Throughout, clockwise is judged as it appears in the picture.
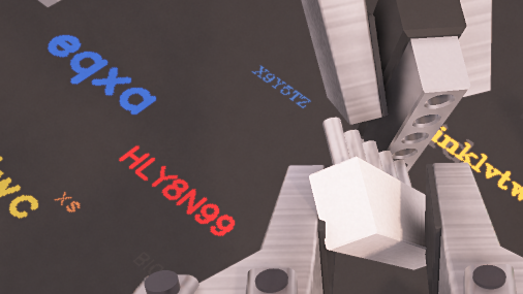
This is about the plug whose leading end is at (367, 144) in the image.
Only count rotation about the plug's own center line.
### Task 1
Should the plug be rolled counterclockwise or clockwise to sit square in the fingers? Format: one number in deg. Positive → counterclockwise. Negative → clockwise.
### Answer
-22.7
